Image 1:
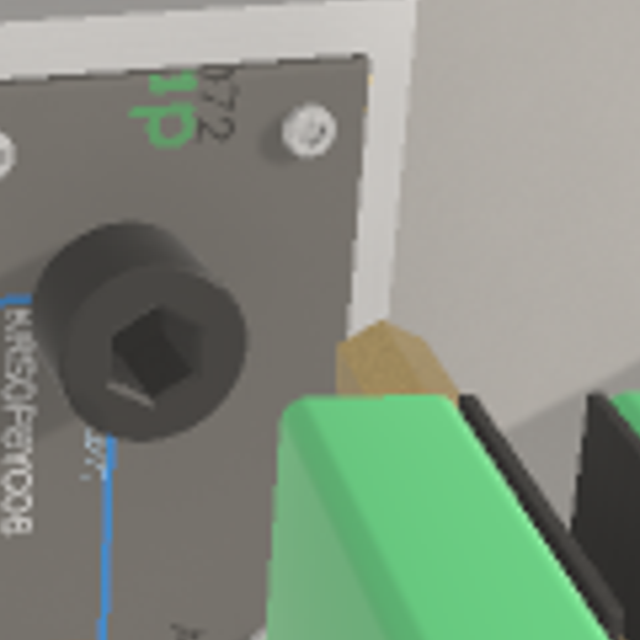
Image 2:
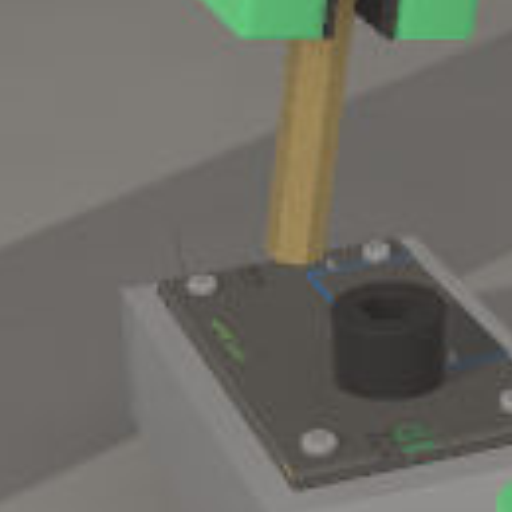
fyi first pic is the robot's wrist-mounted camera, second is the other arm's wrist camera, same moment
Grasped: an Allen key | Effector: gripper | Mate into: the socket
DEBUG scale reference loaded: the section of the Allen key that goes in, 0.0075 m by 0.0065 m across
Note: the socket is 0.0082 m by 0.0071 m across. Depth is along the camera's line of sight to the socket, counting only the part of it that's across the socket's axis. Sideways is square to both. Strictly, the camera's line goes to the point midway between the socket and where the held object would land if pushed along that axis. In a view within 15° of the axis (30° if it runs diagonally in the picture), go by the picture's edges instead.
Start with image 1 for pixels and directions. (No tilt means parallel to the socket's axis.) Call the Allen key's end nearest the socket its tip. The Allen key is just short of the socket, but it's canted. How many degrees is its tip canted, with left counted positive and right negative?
-7°
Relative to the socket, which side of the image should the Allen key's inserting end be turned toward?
Left
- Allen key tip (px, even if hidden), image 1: (378, 362)
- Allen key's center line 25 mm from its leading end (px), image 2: (316, 67)
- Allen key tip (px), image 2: (293, 256)
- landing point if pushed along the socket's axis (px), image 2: (297, 335)
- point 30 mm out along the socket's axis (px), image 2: (383, 91)
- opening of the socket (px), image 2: (388, 305)
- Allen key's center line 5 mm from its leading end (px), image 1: (394, 389)
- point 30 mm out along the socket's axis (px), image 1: (289, 535)
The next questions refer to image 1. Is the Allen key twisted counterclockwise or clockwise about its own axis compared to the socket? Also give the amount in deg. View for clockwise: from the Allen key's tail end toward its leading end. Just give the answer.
counterclockwise, 3°
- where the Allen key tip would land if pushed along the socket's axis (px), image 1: (322, 305)
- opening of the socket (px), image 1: (155, 356)
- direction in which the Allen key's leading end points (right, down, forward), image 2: [-0.10, 0.89, 0.43]
